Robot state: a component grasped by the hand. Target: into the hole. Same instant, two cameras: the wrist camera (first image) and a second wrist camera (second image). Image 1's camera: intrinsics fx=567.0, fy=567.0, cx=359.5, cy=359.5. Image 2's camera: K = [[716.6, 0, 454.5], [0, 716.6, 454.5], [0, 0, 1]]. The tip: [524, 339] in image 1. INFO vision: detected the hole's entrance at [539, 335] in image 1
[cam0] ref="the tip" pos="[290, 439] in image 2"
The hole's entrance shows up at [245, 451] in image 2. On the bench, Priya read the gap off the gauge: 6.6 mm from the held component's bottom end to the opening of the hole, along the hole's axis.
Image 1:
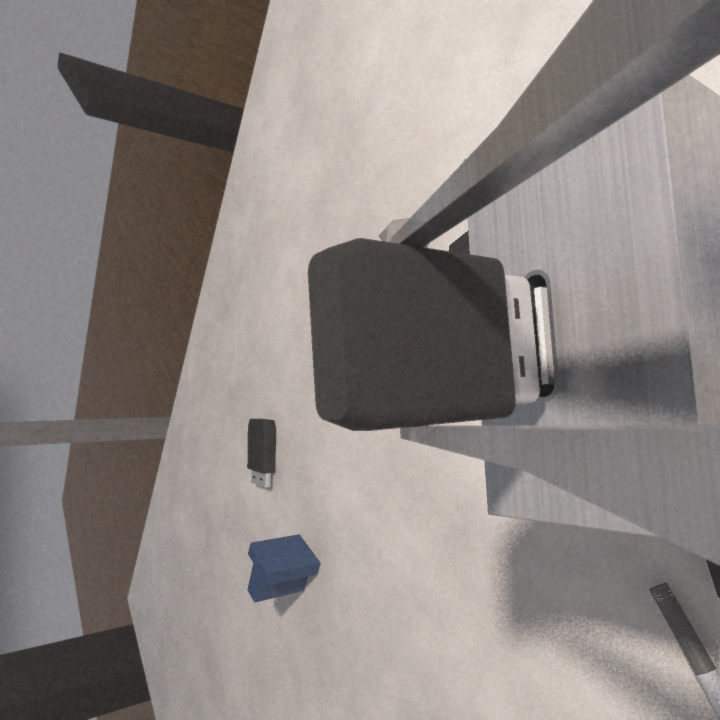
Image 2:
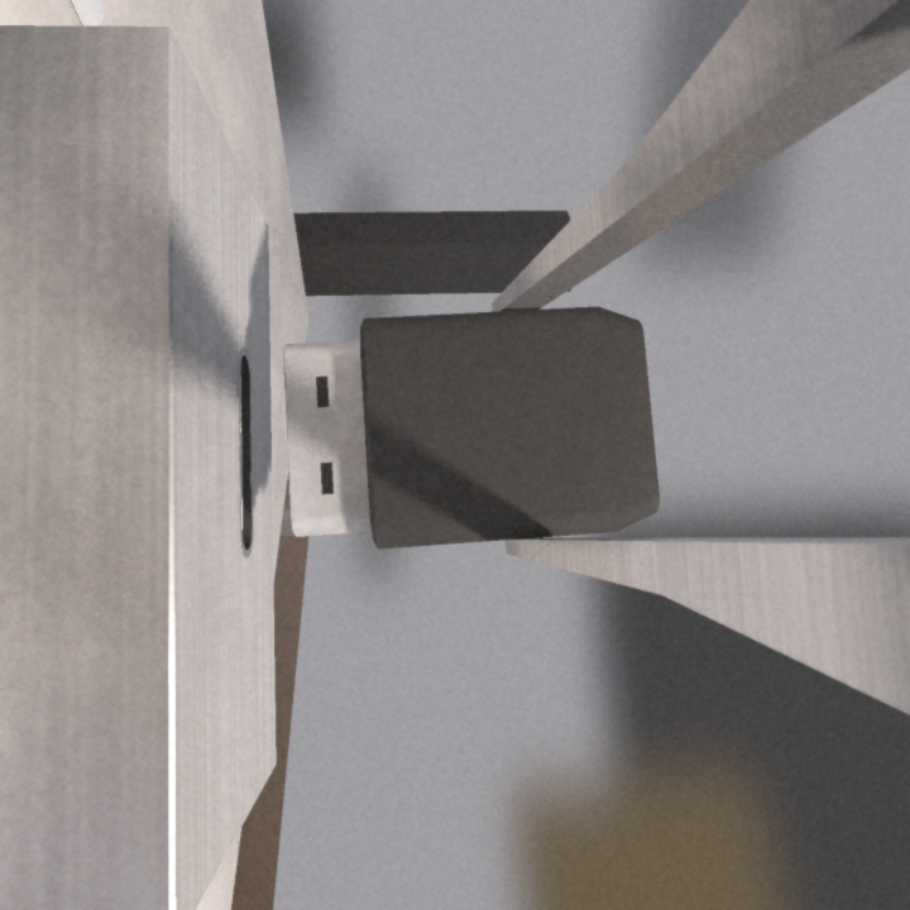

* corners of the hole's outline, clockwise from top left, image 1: [523, 278], [545, 272], [555, 395], [532, 397]
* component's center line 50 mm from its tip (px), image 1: [339, 334]
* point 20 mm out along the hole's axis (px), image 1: [480, 330]
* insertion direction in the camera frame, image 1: [0.81, 0.03, 0.58]
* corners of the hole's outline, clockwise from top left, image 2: [239, 352], [249, 361], [251, 547], [241, 549]
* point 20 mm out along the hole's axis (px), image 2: [382, 447]
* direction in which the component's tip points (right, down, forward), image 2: [-1.00, 0.06, -0.06]
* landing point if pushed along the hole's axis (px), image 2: [244, 440]
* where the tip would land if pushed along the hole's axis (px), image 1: [542, 341]
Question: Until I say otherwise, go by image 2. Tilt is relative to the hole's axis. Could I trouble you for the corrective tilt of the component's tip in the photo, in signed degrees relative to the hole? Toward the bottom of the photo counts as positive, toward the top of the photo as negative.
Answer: -2°
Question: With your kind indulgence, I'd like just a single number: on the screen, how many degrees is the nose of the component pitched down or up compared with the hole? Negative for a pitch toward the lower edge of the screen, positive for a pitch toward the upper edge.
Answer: -2°
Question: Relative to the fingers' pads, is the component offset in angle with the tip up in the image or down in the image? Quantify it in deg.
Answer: down, 1°
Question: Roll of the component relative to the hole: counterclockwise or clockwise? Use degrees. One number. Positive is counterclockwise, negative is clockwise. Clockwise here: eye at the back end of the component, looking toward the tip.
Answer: -1
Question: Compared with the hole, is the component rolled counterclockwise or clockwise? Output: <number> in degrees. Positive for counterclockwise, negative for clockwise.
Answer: -1
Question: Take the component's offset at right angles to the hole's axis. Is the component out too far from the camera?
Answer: No
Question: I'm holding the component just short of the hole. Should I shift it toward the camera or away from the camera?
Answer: I should shift it away from the camera.
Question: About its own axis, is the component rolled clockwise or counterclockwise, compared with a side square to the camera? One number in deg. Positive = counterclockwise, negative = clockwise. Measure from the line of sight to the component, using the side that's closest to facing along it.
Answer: -7
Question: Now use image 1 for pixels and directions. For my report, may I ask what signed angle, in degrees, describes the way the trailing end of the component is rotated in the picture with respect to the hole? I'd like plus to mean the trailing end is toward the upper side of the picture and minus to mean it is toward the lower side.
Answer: -2°
